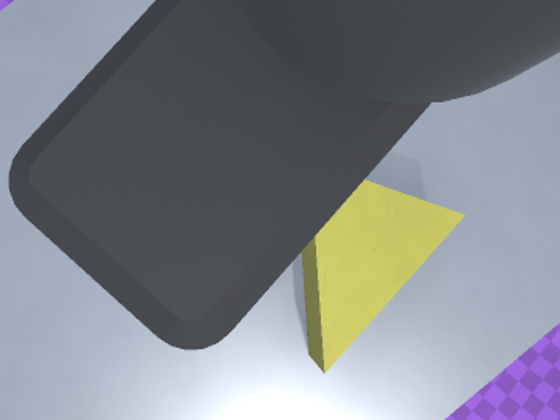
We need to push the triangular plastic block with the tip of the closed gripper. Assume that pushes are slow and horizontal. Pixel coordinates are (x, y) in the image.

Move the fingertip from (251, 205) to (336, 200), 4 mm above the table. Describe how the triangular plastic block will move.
It slides, and turns clockwise by about 30° (seen from above).
